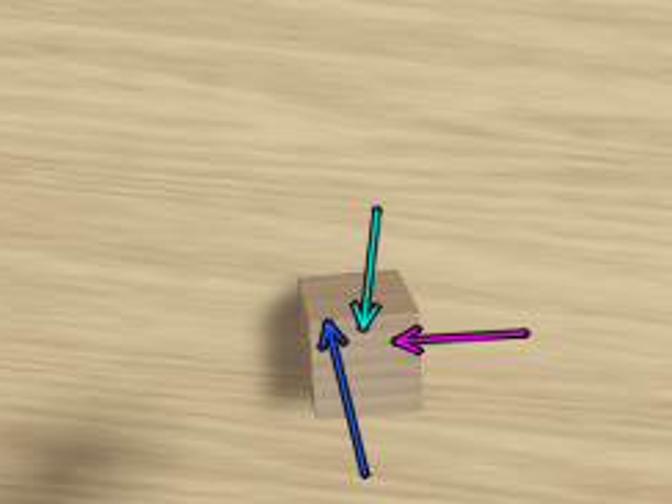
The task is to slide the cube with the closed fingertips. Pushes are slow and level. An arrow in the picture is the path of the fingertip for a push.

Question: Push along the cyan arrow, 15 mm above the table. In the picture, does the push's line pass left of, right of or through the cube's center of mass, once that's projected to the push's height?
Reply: Through it

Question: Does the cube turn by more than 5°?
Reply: No
